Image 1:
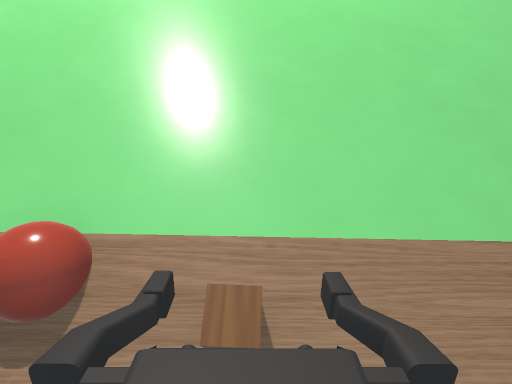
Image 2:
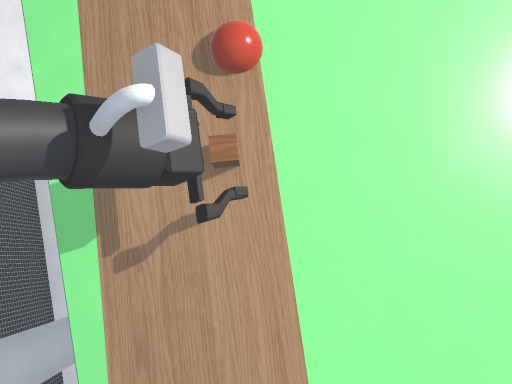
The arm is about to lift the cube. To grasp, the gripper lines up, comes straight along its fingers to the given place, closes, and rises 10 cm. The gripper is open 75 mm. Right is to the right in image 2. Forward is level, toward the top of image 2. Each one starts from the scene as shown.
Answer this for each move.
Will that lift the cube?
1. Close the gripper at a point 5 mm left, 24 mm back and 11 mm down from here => No
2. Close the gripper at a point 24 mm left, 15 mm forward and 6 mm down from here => Yes
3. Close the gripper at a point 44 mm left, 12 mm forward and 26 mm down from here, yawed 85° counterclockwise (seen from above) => No
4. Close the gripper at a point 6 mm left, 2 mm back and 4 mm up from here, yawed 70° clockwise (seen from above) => No
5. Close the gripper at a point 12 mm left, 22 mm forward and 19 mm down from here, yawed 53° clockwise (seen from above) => No
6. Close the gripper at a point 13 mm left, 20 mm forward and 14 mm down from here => Yes
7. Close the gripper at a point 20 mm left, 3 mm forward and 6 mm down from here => Yes
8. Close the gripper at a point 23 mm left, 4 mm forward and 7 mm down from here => Yes
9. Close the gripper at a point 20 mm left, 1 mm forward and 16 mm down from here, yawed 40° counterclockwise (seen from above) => No
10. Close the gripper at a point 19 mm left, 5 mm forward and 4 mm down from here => Yes
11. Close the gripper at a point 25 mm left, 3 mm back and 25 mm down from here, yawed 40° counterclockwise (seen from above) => No
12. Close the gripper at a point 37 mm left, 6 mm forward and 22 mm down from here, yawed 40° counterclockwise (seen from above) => No
